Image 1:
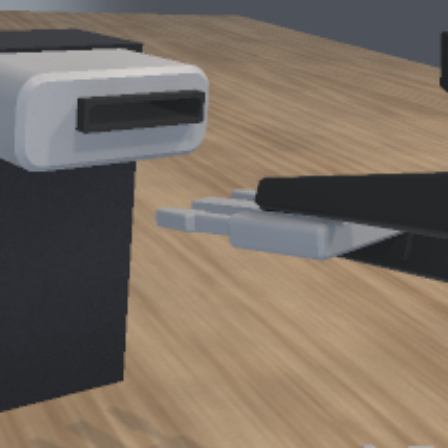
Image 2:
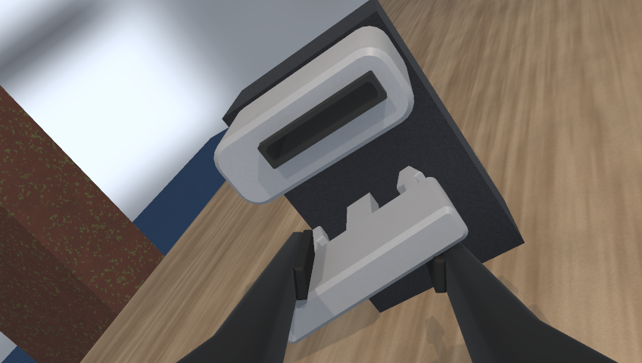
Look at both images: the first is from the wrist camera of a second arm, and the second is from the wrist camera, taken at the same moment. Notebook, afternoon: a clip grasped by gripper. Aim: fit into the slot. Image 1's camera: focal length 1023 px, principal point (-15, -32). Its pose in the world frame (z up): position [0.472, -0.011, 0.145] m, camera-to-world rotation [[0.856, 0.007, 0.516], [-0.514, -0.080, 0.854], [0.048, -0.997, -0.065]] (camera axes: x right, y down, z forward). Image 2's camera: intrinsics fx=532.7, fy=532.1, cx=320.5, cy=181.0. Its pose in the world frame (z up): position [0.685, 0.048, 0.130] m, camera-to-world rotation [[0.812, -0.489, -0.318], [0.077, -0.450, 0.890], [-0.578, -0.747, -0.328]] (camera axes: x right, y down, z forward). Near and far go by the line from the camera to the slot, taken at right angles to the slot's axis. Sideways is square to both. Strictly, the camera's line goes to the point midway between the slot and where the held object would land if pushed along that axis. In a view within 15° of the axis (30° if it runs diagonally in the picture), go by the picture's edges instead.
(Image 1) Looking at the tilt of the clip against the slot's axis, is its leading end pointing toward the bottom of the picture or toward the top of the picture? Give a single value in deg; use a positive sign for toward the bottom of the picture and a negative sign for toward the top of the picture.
12

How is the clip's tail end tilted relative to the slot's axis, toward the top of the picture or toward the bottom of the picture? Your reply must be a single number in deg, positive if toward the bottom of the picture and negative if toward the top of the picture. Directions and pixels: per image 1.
-12

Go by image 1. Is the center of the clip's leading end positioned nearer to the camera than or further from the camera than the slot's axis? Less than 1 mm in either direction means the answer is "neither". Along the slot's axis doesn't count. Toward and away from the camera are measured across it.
further

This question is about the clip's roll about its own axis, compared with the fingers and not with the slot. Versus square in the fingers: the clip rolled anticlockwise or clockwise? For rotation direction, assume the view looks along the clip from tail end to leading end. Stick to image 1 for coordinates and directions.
anticlockwise

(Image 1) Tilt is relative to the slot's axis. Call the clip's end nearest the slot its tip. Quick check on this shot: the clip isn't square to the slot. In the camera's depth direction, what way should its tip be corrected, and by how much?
Away from the camera, 4°

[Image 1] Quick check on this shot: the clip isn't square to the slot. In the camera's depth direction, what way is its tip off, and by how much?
Toward the camera, 4°
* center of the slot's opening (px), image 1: (146, 111)
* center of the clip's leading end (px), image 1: (200, 207)
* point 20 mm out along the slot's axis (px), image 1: (200, 128)
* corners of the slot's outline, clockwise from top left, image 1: (89, 105), (201, 97), (199, 117), (88, 127)
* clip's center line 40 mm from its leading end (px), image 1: (348, 224)
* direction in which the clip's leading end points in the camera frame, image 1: [-0.63, 0.09, 0.77]
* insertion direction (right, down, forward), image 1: [-0.51, -0.08, 0.85]
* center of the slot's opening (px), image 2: (320, 123)
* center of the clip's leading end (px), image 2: (362, 205)
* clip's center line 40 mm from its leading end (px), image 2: (366, 266)
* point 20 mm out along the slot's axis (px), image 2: (313, 151)
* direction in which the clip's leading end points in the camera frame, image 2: [0.06, -0.24, 0.97]
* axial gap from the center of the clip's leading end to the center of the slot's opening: 19.8 mm
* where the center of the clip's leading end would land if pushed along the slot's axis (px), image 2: (363, 172)
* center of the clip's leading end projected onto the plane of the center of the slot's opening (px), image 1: (147, 185)

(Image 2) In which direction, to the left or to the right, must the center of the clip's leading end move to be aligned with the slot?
left

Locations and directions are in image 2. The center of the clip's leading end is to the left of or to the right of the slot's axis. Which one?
right

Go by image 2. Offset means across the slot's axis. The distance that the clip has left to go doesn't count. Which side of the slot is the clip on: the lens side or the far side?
the far side
